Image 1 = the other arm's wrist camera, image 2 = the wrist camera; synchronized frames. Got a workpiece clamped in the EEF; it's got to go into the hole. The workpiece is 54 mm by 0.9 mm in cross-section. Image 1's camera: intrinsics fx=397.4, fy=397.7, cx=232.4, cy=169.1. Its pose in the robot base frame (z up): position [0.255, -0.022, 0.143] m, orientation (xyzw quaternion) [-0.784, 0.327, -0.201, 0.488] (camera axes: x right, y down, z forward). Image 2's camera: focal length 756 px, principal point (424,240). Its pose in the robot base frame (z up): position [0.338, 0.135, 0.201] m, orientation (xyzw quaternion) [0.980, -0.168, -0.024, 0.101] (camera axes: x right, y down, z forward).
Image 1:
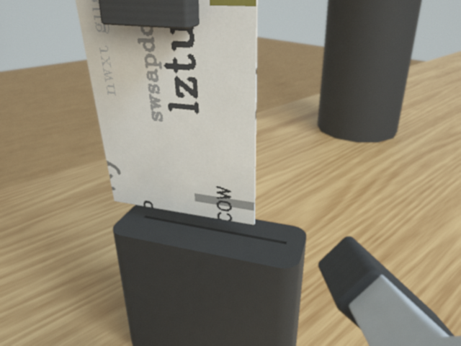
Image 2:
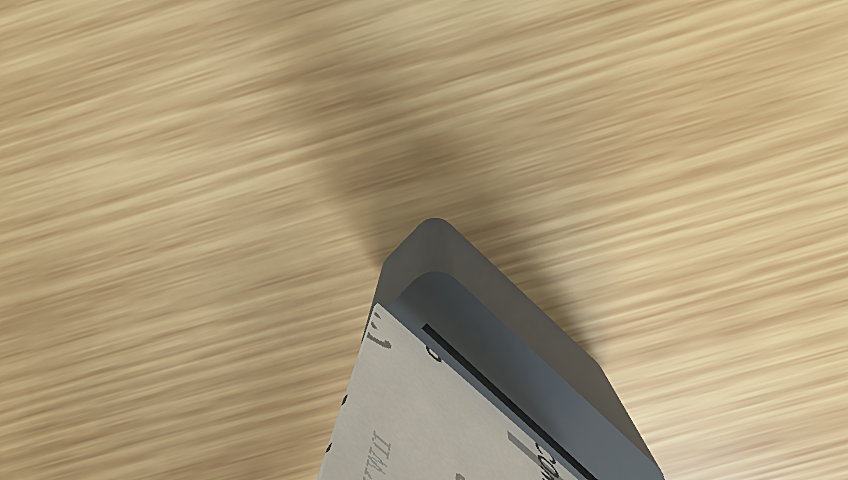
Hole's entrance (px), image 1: (211,229)
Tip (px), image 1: (181,211)
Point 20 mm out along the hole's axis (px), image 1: (209,179)
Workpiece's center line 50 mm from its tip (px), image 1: (167,73)
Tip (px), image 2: (481,397)
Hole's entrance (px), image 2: (522,416)
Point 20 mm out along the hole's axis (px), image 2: (536,466)
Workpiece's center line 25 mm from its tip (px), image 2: (485,467)
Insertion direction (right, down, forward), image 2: [0.01, -0.21, 0.98]
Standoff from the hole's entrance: 6 mm
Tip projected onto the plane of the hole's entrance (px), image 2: (479,384)
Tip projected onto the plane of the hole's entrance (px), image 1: (182,225)
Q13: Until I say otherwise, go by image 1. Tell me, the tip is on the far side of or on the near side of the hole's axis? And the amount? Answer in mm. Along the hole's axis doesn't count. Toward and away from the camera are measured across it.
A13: Far side, 3 mm
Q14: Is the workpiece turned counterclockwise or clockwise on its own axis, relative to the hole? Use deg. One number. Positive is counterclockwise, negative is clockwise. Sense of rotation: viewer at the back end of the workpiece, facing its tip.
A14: 1
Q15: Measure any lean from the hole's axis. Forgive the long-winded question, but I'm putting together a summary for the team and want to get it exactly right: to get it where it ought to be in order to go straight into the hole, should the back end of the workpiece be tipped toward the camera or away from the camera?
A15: Away
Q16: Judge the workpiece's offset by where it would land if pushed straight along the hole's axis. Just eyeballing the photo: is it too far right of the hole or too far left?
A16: It's too far left.
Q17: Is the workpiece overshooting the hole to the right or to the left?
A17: left
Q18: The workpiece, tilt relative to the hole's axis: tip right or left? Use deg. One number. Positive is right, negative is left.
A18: 1
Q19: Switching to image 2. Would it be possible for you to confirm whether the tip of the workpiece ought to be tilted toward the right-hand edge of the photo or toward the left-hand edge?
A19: It ought to be tilted toward the left-hand edge.
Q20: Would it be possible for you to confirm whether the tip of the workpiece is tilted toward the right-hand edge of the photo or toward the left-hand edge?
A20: It is tilted toward the right-hand edge.
